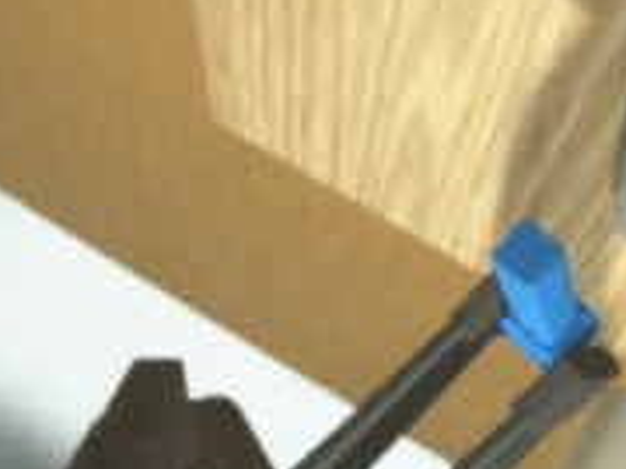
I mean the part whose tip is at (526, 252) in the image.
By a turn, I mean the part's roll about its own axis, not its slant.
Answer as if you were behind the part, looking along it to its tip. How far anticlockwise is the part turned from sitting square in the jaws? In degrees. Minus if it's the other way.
-14
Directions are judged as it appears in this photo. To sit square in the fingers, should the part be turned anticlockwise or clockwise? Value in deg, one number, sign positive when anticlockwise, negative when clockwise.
-14
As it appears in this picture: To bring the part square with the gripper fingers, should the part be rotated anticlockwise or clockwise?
clockwise
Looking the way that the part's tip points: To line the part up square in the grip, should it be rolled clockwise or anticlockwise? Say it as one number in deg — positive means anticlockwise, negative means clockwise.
+14
